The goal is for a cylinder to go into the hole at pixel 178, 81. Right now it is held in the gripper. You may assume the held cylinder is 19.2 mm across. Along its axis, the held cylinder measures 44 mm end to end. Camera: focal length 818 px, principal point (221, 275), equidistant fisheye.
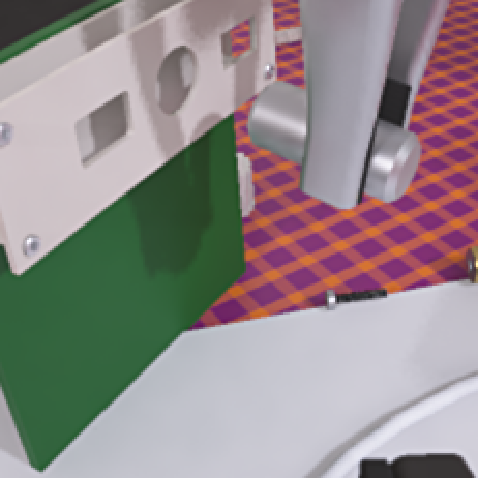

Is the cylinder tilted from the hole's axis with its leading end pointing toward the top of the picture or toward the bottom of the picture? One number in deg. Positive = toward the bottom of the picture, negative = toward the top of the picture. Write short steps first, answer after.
Leading end at (262, 110)
30 mm back along its center line: (360, 151)
If it were straight, that would be at (362, 135)
The difference has a component of 16.1 px toward the bottom of the picture
At about 3.87 px/mm, that's 16.1 / 3.87 = 4.2 mm
Its tail end leans asin(4.2 / 30) = 8° that way, so its leading end points toward the top of the picture
Answer: -8

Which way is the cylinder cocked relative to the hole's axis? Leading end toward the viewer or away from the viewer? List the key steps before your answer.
Leading end at (262, 110)
30 mm back along its center line: (360, 151)
If it were straight, that would be at (362, 135)
The difference has a component of 3.6 px away from the viewer
At about 1.47 px/mm, that's 3.6 / 1.47 = 2.4 mm
Its tail end leans asin(2.4 / 30) = 5° that way, so its leading end points toward the viewer
Answer: toward

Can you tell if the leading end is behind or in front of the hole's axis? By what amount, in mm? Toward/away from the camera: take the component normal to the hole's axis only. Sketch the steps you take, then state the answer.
Leading end at (262, 110), hole at (178, 81)
Gap along the axis ≈ 21.7 mm
Pushed straight in, it lands at (198, 96)
Its miss has a component of 22.6 px away from the viewer
Scale that way ≈ 2.04 px/mm
Offset = 22.6 / 2.04 = 11.1 mm
Answer: behind, 11.1 mm
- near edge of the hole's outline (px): (157, 76)
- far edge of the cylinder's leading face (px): (274, 113)
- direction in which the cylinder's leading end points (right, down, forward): [-0.82, -0.42, 0.38]
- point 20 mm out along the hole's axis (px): (239, 94)
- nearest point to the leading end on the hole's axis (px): (244, 95)
